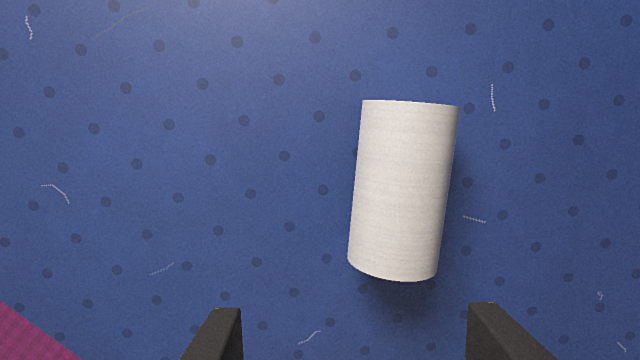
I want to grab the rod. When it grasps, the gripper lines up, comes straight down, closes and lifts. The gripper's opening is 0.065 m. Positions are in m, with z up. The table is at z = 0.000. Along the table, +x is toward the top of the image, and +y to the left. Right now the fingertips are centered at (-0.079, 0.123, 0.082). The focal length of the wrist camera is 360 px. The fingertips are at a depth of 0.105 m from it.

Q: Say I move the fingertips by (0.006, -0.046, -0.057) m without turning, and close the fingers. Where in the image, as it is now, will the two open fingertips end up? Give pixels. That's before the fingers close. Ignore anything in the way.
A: (372, 249) and (518, 246)

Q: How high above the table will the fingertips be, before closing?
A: 0.025 m

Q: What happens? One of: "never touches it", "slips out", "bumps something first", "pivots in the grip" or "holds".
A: bumps something first
